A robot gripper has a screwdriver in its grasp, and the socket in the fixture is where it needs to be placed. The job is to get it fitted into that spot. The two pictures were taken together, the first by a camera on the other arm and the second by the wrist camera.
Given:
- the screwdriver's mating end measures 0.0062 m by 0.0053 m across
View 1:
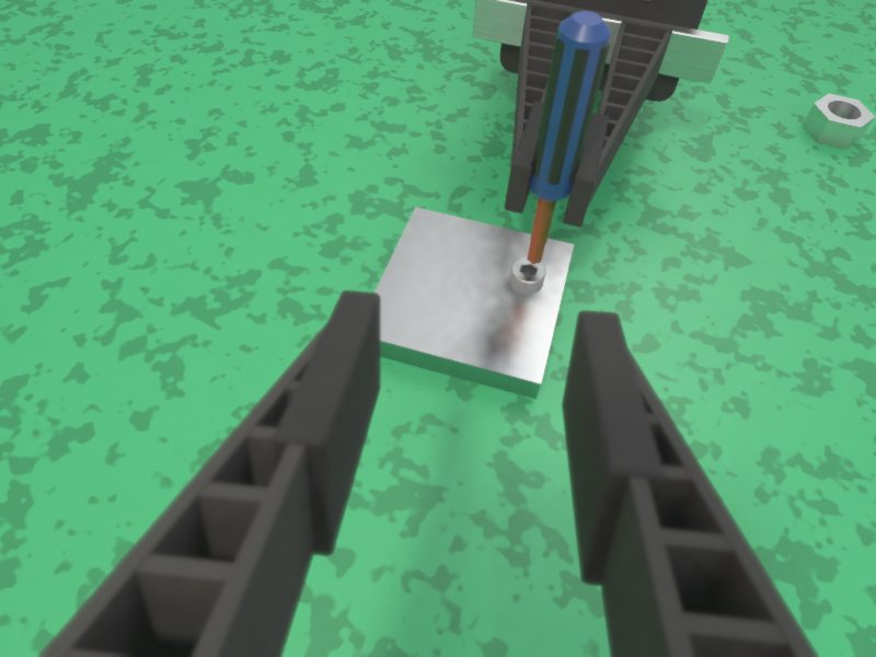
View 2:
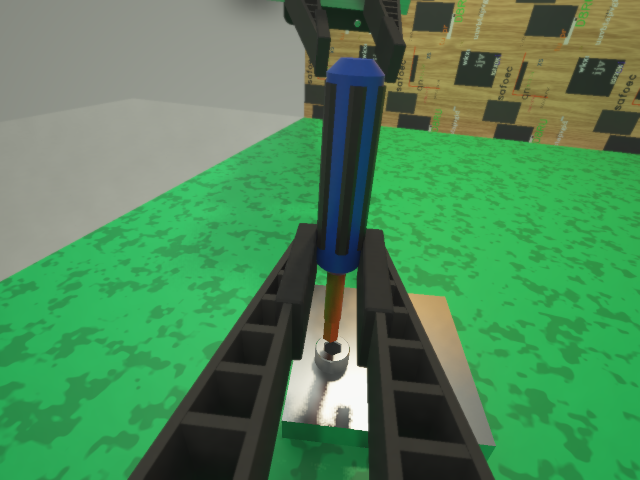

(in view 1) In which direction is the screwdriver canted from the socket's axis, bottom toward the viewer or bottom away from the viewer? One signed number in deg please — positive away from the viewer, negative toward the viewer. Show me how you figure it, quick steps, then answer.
If it were straight, the screwdriver would be seen about 45° from end-on
It's seen about 45° from end-on
Its back end leans 45 - 45 = 0°
=> 0
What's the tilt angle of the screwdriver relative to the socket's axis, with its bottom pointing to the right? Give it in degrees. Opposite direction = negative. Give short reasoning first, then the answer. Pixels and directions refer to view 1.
Bottom at (534, 258)
50 mm back along its center line: (558, 148)
If it were straight, that would be at (560, 147)
The difference has a component of 1.3 px to the left
At about 3.21 px/mm, that's 1.3 / 3.21 = 0.4 mm
Its back end leans asin(0.4 / 50) = 0° that way
=> 0
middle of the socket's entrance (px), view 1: (528, 269)
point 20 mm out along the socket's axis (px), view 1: (537, 231)
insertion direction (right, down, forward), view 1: [-0.04, 0.61, 0.79]
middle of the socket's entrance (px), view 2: (332, 347)
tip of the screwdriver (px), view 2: (330, 336)
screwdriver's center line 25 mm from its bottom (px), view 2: (335, 284)
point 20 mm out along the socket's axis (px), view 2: (336, 308)
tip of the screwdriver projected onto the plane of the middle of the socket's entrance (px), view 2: (329, 347)
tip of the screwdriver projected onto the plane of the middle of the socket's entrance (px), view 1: (531, 269)
